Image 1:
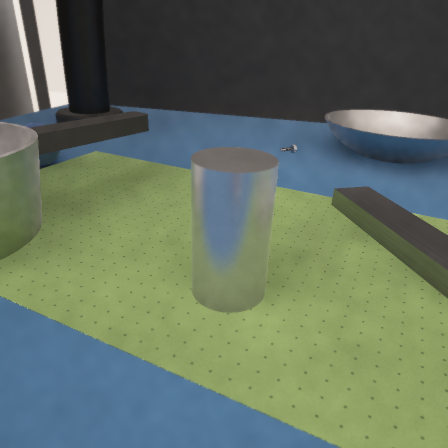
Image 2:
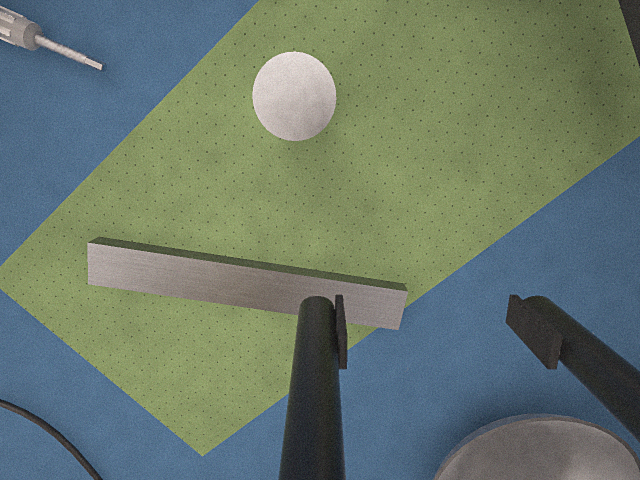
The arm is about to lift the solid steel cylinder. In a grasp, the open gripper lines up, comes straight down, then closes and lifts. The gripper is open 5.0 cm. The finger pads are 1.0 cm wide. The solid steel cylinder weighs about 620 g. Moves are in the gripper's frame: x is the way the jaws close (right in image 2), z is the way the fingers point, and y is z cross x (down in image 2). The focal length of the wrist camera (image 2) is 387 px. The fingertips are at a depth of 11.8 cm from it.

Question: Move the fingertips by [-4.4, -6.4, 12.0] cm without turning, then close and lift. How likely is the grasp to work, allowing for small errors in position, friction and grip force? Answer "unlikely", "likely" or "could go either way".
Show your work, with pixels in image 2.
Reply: Open fingertips: [253, 102] and [344, 101]
Their height above the table: 3.1 cm
Way in: clear.
The fingers overlap it by 3.9 cm from their tips.
Width at the pads: 3.8 cm
Once gripped, the pads press on it head-on.
Weight: about 620 g
Center of mass: [298, 101], 0.0 cm horizontally from the middle of where it's gripped
The pads can hold that.
Answer: likely
